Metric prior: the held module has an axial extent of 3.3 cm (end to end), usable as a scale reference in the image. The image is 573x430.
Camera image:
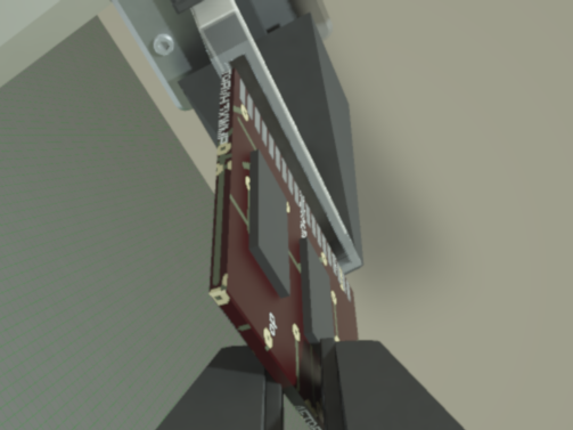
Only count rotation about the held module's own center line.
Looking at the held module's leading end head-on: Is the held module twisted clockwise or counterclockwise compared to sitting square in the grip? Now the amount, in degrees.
20° clockwise
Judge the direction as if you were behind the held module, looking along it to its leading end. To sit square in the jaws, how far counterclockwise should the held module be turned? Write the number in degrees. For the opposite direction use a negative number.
-20
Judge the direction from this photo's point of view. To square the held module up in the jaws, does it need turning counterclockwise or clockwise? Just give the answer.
Clockwise
